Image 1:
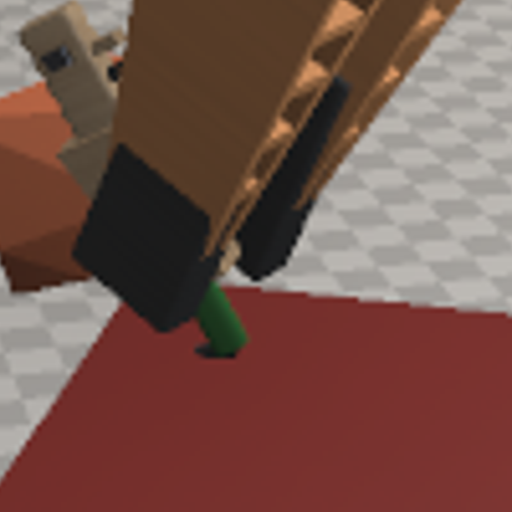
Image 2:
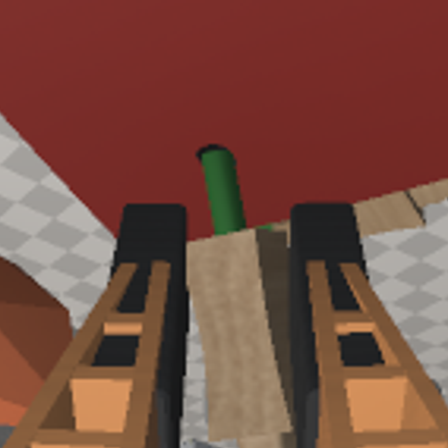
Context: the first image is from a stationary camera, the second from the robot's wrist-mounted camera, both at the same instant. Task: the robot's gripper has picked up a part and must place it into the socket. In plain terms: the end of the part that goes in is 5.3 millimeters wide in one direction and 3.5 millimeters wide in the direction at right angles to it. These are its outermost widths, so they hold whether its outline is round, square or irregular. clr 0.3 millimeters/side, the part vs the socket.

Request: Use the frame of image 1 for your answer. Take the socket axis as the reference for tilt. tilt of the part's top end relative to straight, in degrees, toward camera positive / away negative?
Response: -9°
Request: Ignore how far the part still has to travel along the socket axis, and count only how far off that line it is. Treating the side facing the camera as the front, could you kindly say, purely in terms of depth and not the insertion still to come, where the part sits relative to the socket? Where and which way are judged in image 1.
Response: In front of it
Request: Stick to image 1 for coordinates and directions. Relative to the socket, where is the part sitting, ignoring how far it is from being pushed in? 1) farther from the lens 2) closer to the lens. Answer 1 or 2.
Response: 2
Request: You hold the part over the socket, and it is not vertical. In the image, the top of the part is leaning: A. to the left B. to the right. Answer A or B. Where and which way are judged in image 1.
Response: A
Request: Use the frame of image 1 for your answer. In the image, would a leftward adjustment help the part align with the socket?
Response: Yes
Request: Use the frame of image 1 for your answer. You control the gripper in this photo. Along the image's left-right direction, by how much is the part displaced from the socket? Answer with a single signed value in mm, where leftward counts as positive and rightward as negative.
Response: -2.3 mm
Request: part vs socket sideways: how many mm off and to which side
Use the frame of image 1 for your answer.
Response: 2.3 mm, right
